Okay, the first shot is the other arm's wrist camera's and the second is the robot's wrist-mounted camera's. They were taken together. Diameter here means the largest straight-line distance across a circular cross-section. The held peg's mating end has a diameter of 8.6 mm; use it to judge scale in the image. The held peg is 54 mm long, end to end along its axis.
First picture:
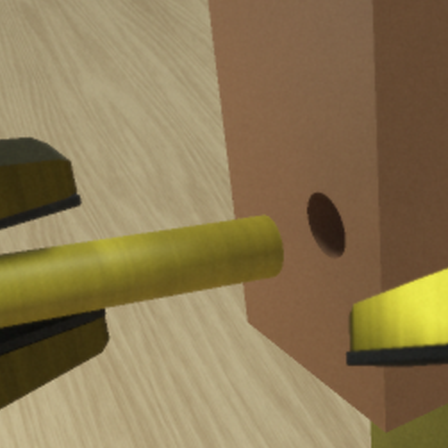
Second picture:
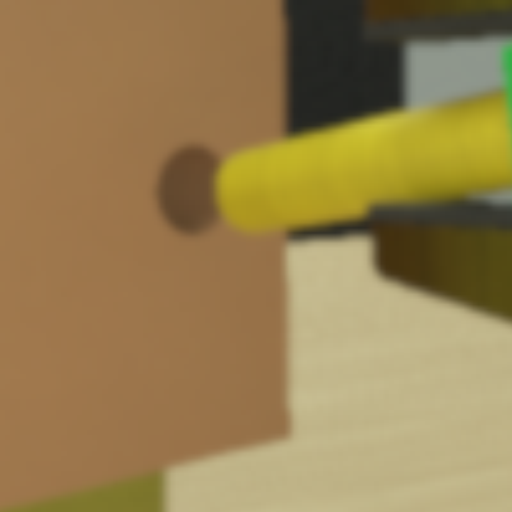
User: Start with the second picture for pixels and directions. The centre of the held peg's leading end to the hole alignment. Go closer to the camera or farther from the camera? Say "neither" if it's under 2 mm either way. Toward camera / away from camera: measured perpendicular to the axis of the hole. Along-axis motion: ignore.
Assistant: neither
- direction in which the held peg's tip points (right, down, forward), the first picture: [0.82, -0.24, 0.51]
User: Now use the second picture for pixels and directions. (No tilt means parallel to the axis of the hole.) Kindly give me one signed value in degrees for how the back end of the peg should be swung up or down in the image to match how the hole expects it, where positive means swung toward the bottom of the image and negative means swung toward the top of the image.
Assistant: +8°
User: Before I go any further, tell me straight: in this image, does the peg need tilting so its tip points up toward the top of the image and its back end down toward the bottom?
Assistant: Yes
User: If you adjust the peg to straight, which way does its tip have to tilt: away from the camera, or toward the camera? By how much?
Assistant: Toward the camera, 3 degrees
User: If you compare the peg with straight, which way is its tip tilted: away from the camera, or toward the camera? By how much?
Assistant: Away from the camera, 3 degrees
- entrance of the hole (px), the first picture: x=326, y=225
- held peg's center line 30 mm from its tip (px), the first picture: x=57, y=281
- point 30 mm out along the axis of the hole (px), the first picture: x=136, y=292
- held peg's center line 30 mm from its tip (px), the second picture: x=453, y=150
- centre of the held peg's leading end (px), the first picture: x=268, y=246
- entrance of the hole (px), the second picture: x=194, y=190
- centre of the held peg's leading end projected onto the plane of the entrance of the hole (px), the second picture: x=194, y=190
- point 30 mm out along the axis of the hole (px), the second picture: x=388, y=198
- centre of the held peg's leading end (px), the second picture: x=251, y=192
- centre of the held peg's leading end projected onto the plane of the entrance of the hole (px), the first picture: x=326, y=225
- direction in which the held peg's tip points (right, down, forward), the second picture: [-0.67, 0.14, 0.72]
